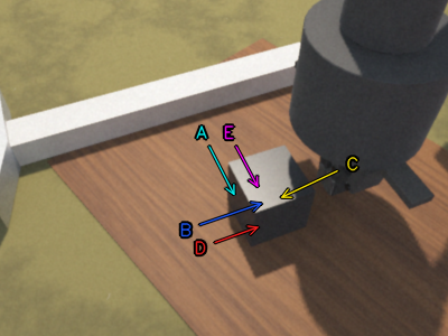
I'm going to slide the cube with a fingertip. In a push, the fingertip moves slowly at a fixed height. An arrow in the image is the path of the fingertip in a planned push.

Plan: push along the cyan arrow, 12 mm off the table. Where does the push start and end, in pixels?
From (209, 146) to (234, 194)

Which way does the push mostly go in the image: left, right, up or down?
down

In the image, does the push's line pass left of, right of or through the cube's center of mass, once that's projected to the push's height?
Left of it

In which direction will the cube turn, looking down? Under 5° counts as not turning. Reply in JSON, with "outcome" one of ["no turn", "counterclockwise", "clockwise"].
{"outcome": "counterclockwise"}
